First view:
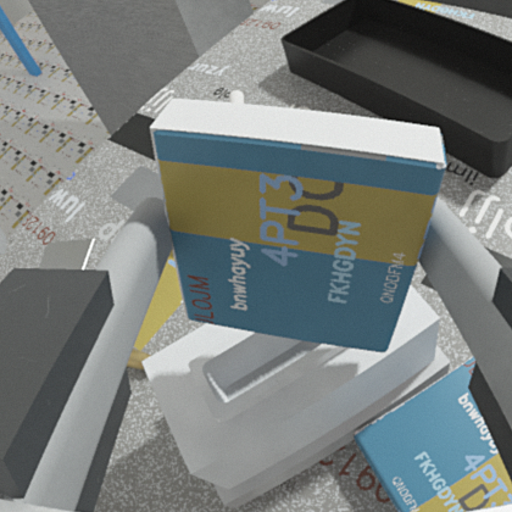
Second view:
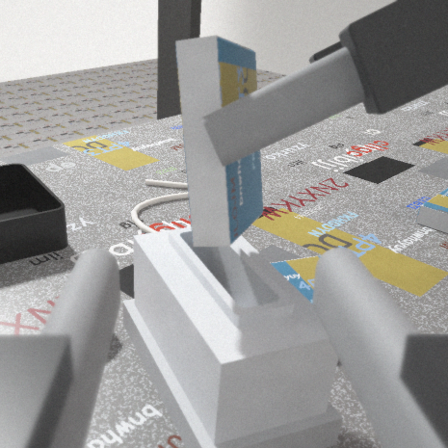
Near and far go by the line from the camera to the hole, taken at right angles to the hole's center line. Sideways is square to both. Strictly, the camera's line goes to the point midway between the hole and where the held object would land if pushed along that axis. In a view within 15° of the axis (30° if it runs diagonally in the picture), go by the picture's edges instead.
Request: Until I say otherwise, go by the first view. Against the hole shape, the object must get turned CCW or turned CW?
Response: CCW

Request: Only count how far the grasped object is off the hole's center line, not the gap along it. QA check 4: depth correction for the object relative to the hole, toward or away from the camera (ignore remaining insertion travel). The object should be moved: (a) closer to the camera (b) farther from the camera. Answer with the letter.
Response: b

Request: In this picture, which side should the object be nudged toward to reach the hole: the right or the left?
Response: It should be nudged toward the left.

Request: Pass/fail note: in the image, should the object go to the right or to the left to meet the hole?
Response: To the left

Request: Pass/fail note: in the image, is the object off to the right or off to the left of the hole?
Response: Off to the right

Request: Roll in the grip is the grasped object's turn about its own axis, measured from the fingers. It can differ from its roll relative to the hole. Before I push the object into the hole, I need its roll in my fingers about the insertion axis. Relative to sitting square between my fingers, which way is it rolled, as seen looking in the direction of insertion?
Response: Clockwise

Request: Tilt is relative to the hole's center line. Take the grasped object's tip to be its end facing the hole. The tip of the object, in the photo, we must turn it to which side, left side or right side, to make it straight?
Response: right

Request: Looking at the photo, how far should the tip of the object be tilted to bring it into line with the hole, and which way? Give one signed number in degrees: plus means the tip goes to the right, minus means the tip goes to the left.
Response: 16.8°

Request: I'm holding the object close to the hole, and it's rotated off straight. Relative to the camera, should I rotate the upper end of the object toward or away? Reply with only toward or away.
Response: toward

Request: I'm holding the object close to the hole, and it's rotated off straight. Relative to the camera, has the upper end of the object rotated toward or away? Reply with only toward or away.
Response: away

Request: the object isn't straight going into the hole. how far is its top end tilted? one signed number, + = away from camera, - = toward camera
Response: +2.6°
